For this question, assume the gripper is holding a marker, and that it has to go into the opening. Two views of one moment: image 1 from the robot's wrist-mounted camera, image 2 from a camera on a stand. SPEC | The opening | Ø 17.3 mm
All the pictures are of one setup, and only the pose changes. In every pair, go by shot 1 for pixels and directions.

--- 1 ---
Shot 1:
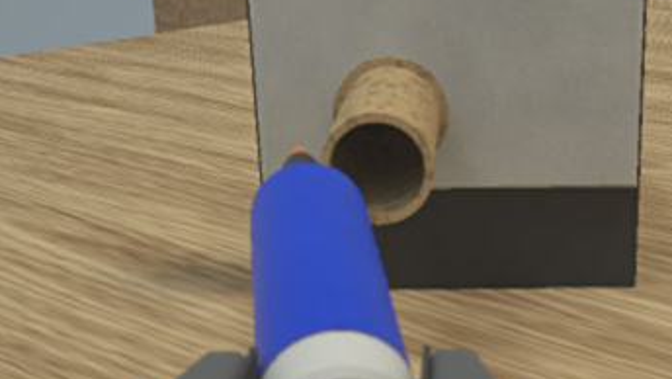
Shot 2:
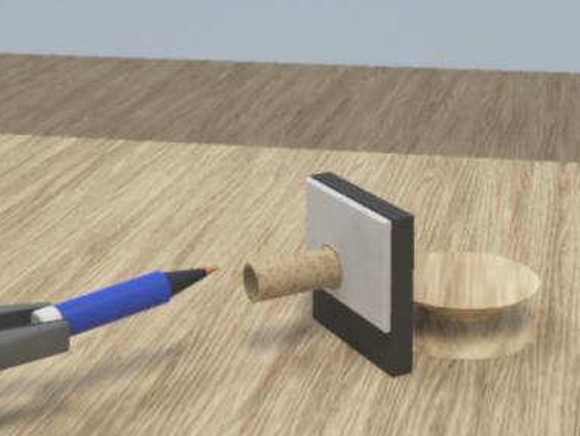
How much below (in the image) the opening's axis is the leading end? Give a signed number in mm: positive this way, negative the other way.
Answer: -6.4
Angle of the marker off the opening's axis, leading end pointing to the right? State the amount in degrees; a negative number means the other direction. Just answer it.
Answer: -9
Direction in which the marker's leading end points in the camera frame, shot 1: [-0.19, -0.42, 0.89]
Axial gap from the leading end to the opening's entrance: 12.3 mm

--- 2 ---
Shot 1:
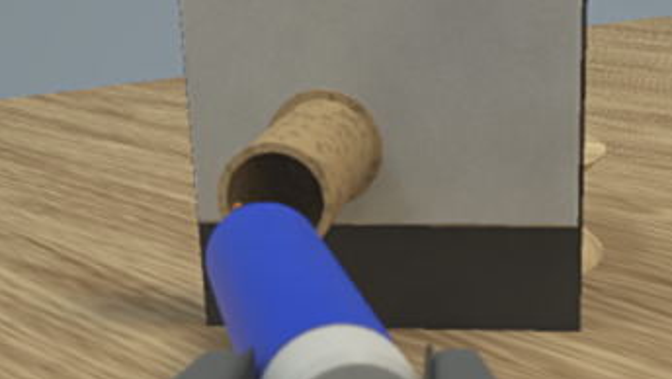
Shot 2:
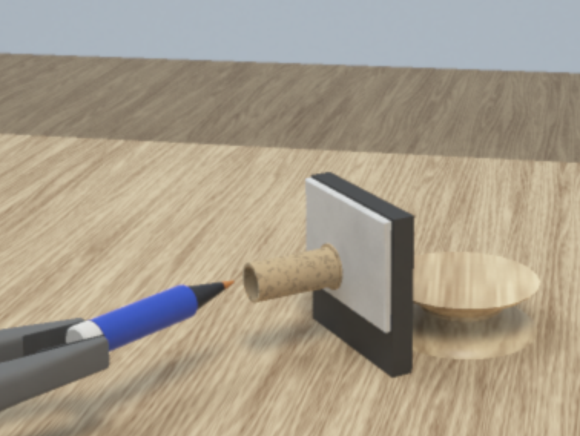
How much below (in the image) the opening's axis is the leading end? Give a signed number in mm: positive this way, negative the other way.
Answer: -0.5
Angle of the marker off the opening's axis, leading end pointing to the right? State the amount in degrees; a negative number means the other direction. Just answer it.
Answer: -21
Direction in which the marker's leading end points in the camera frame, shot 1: [-0.30, -0.32, 0.90]
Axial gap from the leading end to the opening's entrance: 7.7 mm

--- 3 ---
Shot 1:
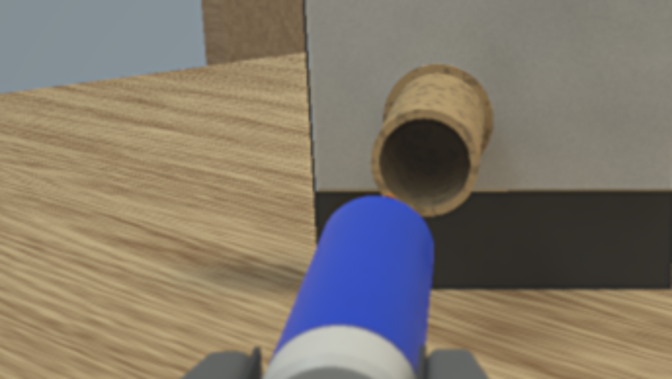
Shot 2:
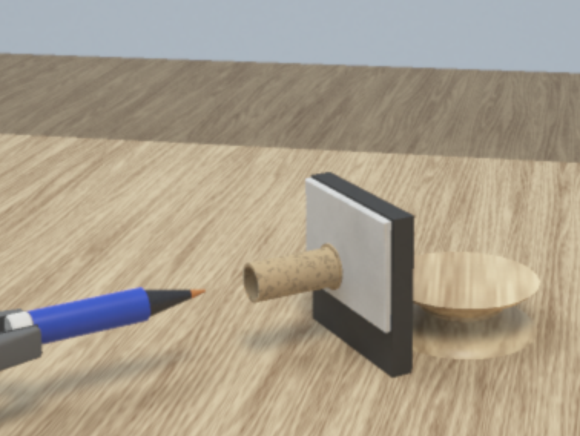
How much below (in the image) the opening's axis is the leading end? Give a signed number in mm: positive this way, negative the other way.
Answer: 1.1
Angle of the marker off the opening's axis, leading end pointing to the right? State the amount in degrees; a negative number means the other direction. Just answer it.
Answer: -2
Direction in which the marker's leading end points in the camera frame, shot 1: [-0.02, -0.34, 0.94]
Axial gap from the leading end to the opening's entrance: 23.1 mm

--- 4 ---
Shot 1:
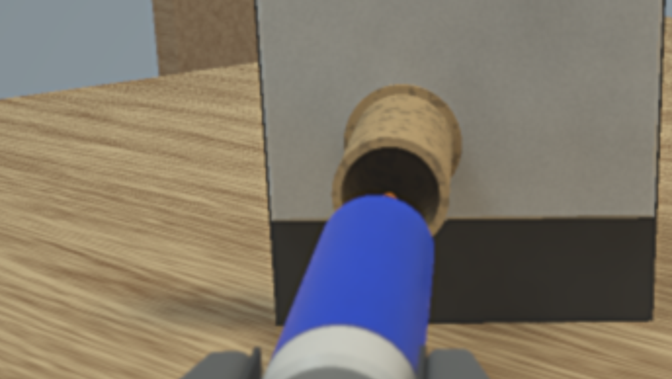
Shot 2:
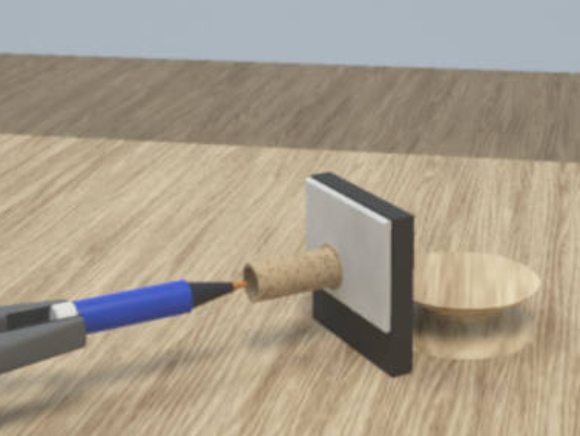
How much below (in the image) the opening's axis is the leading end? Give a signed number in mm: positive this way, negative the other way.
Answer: 0.0
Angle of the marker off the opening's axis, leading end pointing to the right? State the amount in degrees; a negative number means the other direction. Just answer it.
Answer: 0
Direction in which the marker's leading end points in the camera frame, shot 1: [-0.02, -0.34, 0.94]
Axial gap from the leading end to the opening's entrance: 2.2 mm
